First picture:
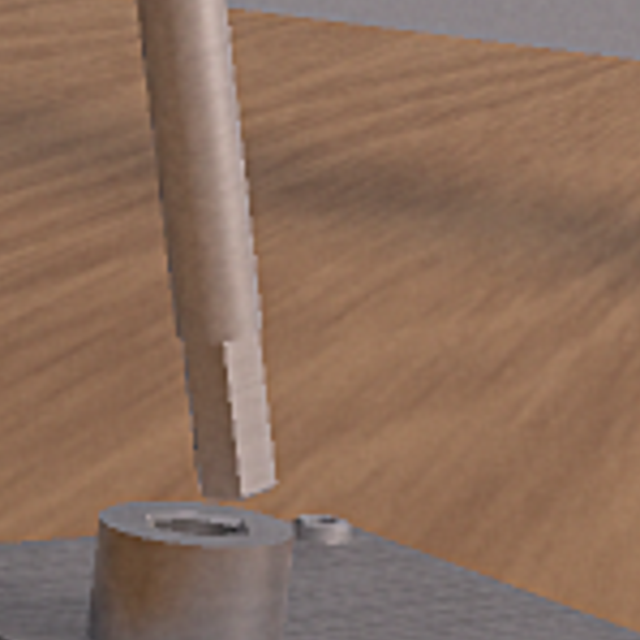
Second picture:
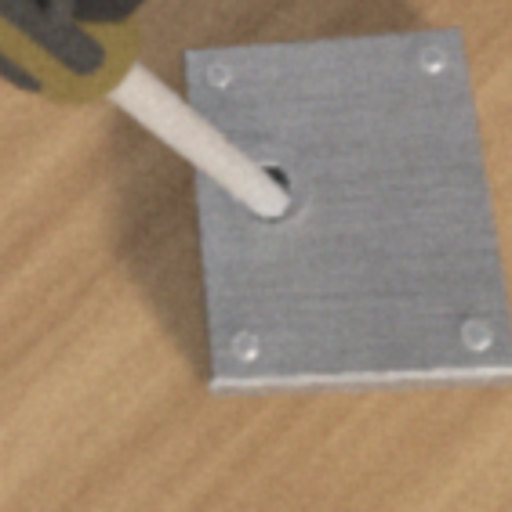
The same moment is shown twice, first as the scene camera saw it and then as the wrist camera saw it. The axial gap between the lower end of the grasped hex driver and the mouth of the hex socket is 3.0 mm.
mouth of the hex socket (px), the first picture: (197, 523)
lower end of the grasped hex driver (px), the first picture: (237, 487)
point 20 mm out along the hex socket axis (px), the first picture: (233, 196)
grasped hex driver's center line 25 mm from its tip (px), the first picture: (190, 83)
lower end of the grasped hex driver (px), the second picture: (271, 201)
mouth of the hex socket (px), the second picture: (269, 182)
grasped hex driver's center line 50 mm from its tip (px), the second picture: (148, 100)
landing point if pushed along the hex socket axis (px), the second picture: (271, 207)
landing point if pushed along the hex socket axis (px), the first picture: (232, 537)

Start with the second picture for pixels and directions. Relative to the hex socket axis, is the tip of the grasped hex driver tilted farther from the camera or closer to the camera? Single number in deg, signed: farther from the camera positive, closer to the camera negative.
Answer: 1

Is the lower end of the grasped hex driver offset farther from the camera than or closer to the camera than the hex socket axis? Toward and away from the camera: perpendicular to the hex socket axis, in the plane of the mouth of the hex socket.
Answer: closer

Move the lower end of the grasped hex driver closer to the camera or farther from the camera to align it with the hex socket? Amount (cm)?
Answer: farther, 0.36 cm

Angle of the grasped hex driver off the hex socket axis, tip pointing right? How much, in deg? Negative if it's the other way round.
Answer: 15

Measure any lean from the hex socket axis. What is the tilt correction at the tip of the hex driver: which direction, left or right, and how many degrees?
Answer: Left, 15°

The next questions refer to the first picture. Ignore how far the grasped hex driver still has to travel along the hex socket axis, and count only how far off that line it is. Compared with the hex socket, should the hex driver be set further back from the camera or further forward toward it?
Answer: Further back
